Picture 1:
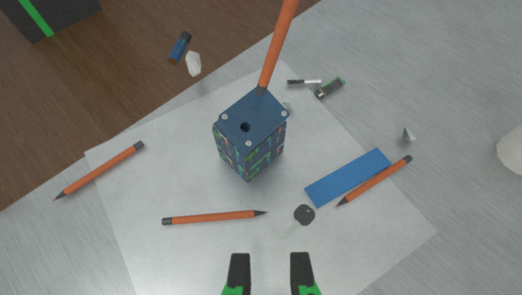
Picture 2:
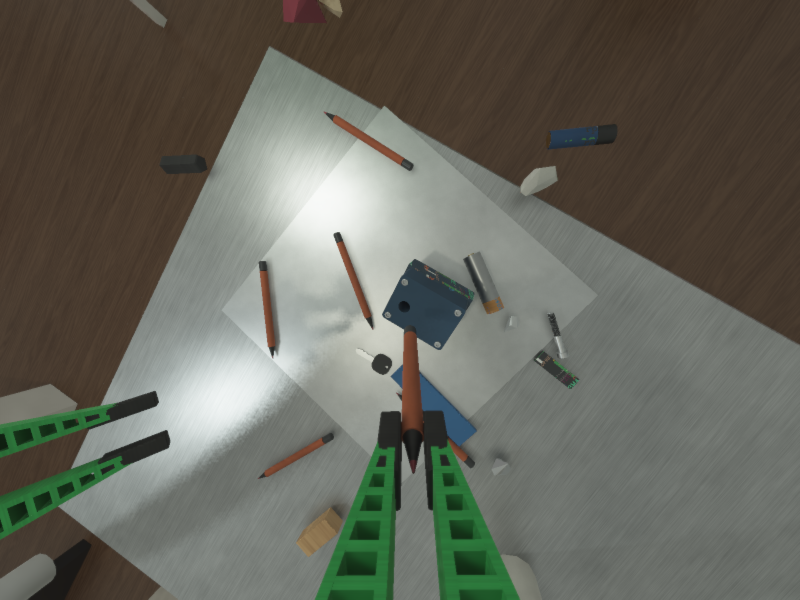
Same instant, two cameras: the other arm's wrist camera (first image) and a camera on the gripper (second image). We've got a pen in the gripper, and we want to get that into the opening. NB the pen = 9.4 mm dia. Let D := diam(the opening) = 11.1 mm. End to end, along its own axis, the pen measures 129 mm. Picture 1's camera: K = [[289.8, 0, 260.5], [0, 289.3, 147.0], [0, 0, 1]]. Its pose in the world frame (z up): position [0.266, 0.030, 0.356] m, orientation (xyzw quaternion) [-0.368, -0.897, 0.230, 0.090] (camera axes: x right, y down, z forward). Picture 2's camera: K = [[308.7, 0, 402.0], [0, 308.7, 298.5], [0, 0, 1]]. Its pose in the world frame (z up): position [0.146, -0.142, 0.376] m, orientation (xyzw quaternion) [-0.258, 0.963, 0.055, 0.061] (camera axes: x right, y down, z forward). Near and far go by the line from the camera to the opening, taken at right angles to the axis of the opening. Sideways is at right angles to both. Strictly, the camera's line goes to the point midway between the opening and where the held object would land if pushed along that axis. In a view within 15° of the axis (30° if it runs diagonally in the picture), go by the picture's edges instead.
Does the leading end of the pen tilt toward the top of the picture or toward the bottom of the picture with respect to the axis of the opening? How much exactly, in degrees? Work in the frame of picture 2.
Down, 4 deg
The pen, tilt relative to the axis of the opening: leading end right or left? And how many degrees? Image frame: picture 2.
Left, 16 deg
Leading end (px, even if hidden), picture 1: [259, 92]
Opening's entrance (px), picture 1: [245, 127]
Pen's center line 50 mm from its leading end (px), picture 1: [275, 48]
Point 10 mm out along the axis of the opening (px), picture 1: [247, 123]
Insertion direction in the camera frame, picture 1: [-0.21, 0.26, 0.94]
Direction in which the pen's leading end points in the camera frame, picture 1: [-0.23, 0.52, 0.82]
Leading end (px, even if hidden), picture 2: [410, 330]
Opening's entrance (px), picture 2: [404, 306]
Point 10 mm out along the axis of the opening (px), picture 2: [400, 311]
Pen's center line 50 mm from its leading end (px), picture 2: [410, 362]
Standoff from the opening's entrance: 45.8 mm
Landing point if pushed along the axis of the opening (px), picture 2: [424, 308]
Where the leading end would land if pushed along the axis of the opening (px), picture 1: [250, 111]
